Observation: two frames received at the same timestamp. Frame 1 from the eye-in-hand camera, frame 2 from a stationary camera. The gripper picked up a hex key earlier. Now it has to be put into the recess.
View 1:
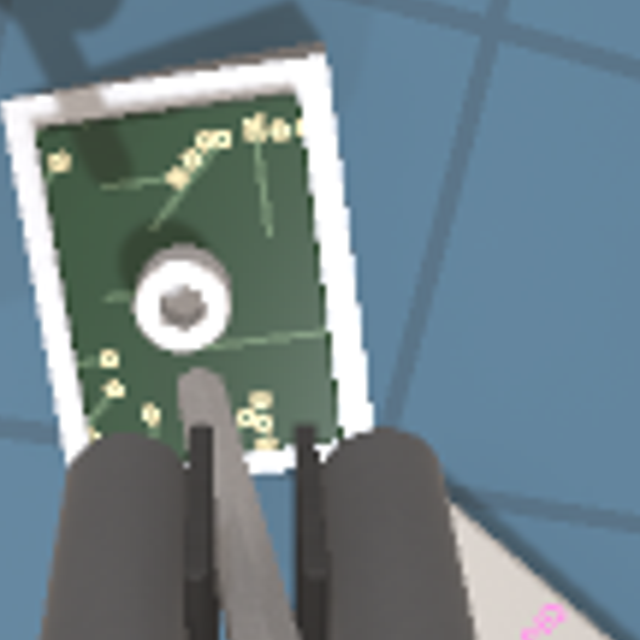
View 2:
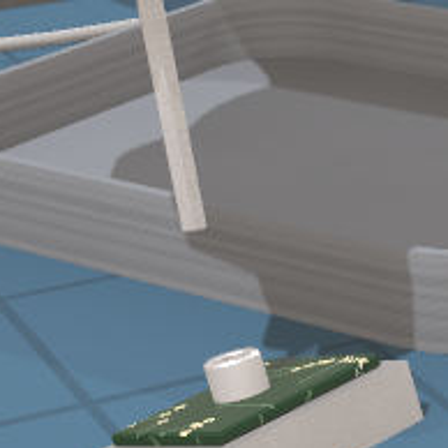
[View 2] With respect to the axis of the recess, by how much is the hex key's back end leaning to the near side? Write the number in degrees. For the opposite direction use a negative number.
3

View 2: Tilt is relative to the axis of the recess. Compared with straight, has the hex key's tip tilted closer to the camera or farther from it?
Farther from the camera.

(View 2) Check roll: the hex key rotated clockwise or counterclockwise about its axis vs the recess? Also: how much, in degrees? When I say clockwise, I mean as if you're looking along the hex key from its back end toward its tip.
Unclear from this view: probably between 12° clockwise and 19° counterclockwise. I'd look again from closer, or from another side.

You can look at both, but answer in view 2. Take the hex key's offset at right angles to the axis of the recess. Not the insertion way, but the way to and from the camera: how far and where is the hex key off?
3 mm too close to the camera

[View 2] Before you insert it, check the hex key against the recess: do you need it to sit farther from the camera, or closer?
Farther
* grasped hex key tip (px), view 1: [199, 389]
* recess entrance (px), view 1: [181, 308]
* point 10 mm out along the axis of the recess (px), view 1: [177, 339]
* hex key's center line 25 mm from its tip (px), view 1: [223, 483]
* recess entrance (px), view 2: [230, 356]
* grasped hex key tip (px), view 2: [194, 229]
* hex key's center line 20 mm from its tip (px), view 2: [167, 94]
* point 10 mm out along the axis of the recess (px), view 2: [212, 295]
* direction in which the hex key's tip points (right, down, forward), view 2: [0.13, 0.91, 0.39]
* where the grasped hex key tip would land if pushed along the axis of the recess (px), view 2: [233, 358]
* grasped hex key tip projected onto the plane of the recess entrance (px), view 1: [206, 318]
